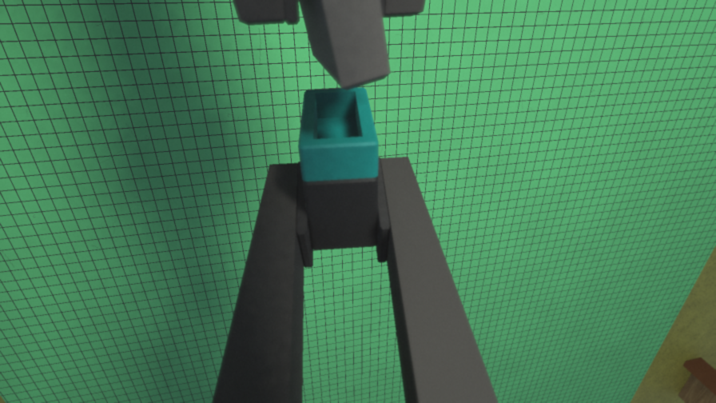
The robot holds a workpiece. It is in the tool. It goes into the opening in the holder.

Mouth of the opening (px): [336, 112]
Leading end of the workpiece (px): [348, 68]
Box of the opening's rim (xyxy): [313, 91, 362, 139]
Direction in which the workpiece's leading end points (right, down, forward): [0.19, 0.79, 0.59]
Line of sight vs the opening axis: 66 deg
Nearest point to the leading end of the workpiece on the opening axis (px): [333, 57]
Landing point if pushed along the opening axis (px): [350, 126]
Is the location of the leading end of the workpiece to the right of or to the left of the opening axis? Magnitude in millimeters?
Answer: 2.4 mm right
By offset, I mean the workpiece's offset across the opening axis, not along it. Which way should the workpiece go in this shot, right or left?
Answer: It should go left.
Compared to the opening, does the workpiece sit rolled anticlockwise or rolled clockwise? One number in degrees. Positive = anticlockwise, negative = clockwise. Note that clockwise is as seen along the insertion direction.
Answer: 14
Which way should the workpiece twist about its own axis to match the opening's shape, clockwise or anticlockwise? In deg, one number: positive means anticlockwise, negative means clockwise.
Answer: -14
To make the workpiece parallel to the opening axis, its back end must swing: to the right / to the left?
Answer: Right
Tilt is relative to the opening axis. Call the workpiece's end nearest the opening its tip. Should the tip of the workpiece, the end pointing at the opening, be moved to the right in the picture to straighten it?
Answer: No
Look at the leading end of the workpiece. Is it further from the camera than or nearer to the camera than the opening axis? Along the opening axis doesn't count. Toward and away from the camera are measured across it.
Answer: Nearer
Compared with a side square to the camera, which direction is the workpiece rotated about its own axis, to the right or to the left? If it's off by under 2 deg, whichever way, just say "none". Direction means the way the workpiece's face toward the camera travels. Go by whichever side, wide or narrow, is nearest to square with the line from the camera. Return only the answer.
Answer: Right
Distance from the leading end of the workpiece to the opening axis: 6.6 mm
